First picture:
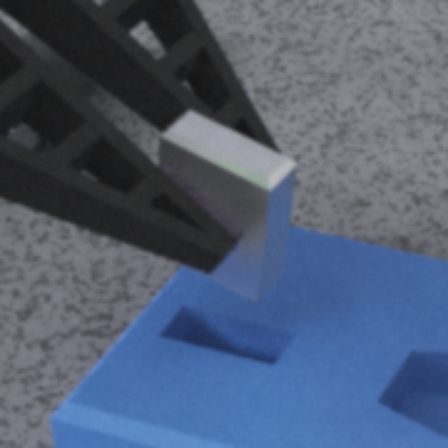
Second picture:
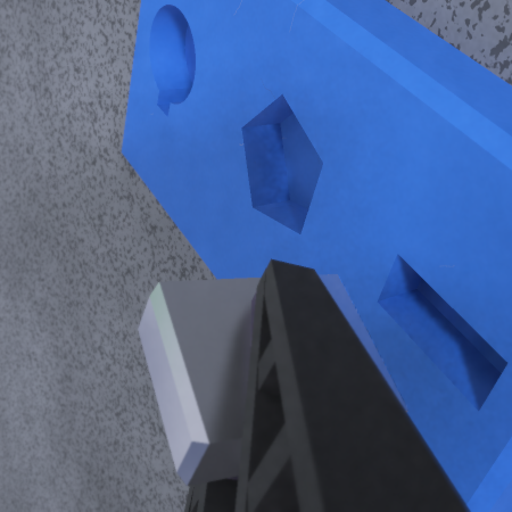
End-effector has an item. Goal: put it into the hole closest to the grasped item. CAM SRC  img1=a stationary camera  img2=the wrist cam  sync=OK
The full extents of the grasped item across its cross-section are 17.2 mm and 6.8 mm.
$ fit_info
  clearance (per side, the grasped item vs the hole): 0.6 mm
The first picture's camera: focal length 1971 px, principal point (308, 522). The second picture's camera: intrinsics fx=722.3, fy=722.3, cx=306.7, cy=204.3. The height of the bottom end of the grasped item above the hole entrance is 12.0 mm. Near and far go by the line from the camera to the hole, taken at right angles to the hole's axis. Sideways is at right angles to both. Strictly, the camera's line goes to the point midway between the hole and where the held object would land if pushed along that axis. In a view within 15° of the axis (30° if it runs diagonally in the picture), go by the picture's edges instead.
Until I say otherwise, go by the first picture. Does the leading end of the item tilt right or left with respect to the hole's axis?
left
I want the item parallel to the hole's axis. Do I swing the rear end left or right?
left
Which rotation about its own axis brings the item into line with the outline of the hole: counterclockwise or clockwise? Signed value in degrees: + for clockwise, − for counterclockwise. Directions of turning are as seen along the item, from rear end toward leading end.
-6.5
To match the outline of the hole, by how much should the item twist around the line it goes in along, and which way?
Anticlockwise, 6.5°.
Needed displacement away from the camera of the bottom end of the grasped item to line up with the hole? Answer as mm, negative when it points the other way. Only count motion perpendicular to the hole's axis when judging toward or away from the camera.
1
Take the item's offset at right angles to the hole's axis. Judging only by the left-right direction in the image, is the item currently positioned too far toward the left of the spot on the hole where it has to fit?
Yes
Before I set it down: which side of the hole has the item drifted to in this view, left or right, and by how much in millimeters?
Left, 1 millimeter
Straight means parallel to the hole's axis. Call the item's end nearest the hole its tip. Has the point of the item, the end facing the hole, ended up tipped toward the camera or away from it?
Away from it
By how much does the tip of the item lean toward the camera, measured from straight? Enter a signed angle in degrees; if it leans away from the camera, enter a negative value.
-9.3°
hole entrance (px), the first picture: (228, 334)
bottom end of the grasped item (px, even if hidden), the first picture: (217, 267)
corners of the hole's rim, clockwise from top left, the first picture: (184, 305), (298, 333), (274, 365), (158, 336)
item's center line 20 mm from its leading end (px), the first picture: (227, 156)
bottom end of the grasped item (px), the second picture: (364, 356)
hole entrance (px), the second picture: (436, 329)
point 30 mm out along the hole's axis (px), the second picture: (212, 416)
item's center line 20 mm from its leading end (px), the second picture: (184, 377)
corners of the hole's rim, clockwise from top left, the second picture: (397, 253), (508, 363), (478, 411), (377, 301)
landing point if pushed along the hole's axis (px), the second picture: (441, 326)
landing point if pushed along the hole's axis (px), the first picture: (223, 337)
